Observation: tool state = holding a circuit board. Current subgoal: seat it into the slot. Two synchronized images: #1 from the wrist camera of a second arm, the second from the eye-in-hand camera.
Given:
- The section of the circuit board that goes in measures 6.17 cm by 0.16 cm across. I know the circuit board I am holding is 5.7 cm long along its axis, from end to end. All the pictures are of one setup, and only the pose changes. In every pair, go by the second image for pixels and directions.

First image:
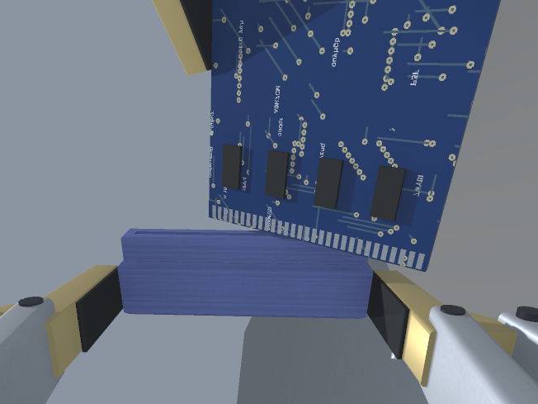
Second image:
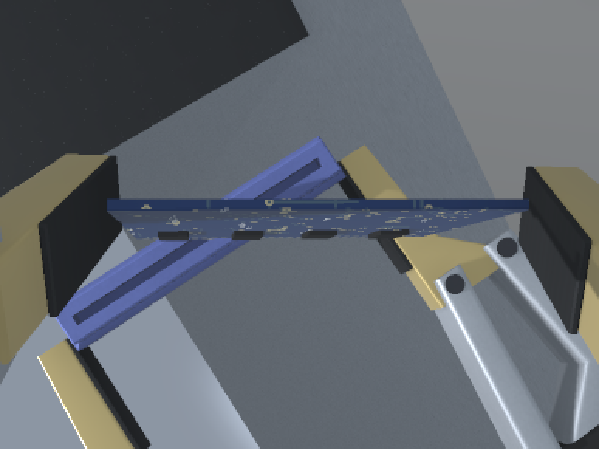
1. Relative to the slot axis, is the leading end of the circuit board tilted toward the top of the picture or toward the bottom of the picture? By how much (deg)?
2° down
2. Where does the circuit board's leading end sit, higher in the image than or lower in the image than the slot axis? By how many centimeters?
0.10 cm higher
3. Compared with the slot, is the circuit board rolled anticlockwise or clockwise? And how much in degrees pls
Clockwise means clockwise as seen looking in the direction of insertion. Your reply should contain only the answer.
33° clockwise
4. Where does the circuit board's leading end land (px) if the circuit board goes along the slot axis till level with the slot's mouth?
(282, 234)

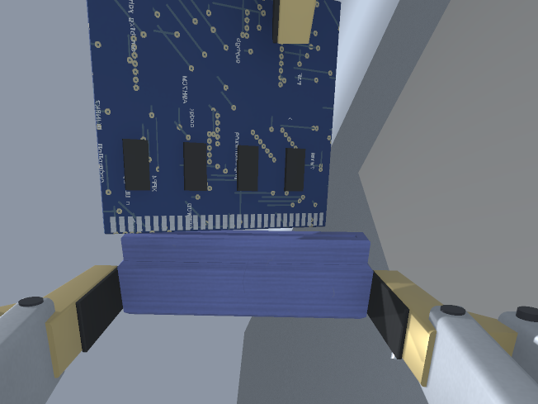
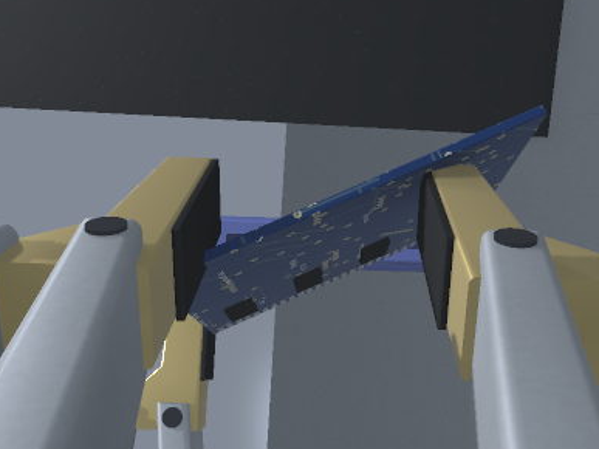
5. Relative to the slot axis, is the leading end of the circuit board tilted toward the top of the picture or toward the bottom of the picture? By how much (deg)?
10° down
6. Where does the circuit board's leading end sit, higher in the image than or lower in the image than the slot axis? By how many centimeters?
0.65 cm lower
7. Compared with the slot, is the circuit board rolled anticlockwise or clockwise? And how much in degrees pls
26° anticlockwise
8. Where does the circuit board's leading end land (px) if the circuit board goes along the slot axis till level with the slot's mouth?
(345, 272)
